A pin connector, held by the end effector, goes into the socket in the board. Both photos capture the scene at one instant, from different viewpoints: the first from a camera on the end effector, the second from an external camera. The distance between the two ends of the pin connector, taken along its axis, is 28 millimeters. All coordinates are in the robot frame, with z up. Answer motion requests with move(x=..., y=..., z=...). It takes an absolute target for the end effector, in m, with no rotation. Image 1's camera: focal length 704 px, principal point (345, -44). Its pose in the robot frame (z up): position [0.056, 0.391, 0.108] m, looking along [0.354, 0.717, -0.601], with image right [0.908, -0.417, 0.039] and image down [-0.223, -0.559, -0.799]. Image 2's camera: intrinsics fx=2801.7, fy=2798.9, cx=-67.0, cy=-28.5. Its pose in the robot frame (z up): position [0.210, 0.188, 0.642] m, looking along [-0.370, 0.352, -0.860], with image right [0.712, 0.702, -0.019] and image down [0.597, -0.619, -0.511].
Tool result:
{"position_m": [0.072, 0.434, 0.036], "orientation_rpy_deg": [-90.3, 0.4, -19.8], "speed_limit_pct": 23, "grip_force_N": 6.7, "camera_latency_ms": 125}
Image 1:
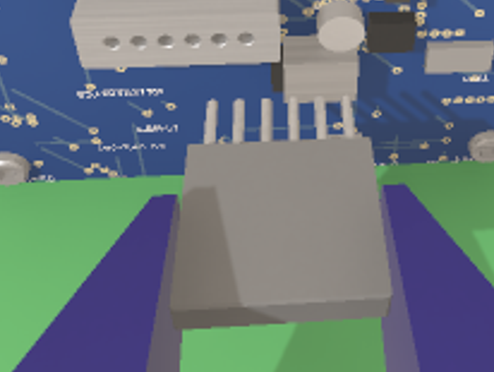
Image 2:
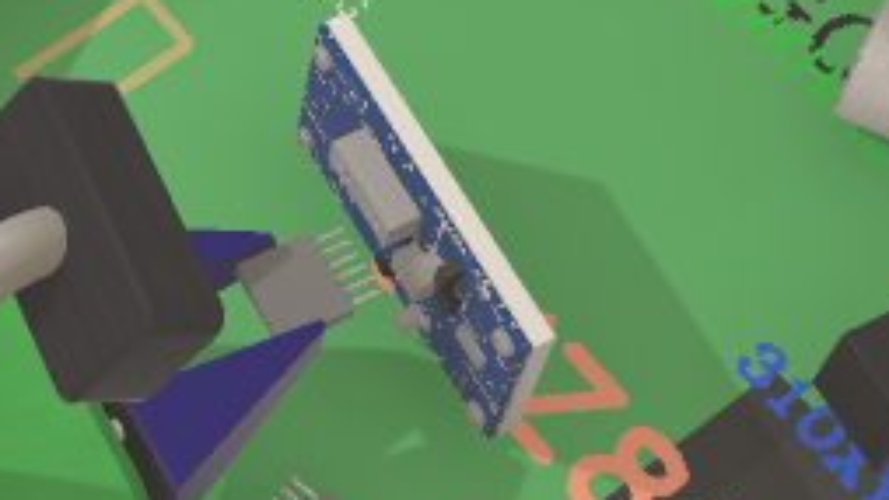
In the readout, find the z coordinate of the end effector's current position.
0.036
